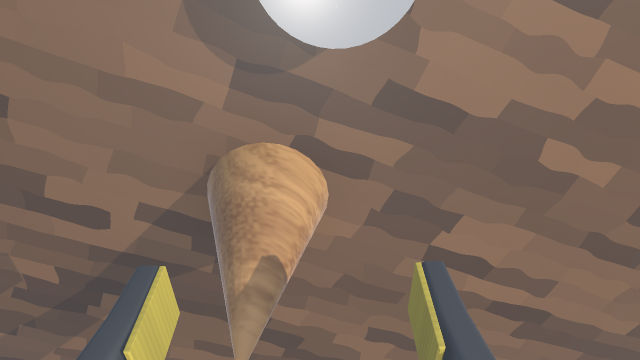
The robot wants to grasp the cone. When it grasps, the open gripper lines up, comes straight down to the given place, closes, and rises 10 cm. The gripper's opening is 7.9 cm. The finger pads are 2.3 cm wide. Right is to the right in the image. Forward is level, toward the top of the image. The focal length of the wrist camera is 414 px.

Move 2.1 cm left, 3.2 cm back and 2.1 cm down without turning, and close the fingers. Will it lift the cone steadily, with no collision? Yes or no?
Yes
